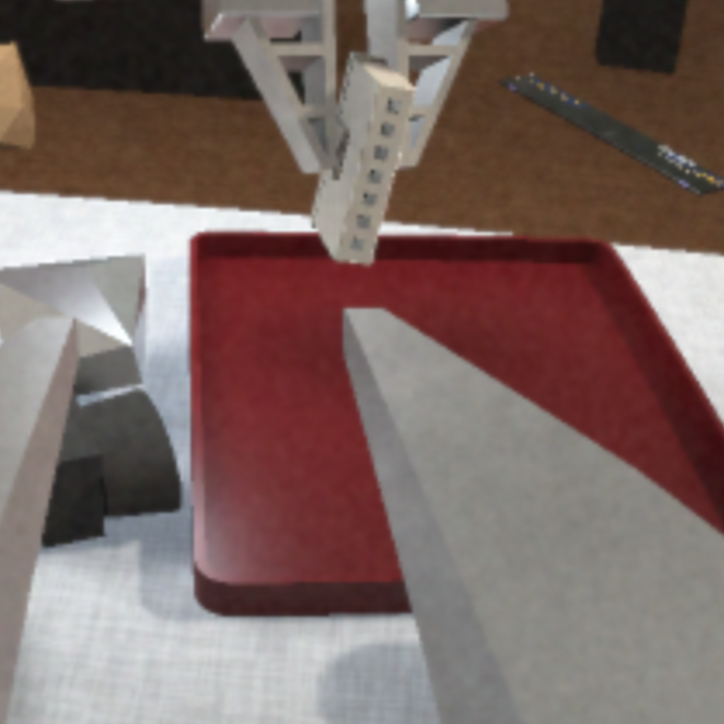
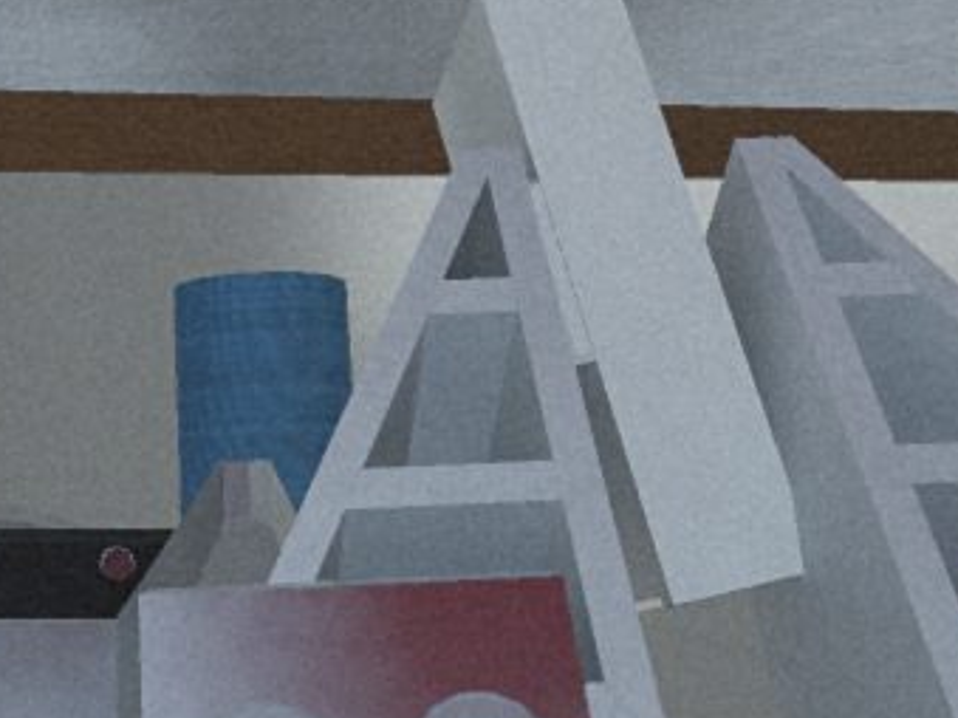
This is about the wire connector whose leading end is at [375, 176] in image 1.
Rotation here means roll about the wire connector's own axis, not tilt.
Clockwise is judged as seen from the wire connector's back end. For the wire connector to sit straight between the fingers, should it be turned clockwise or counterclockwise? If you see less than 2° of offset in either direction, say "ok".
clockwise
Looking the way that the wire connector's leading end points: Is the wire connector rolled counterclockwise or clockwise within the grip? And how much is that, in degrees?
counterclockwise, 11°
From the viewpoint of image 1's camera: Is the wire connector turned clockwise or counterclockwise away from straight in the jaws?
clockwise
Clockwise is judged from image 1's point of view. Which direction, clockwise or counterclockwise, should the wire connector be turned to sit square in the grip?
counterclockwise
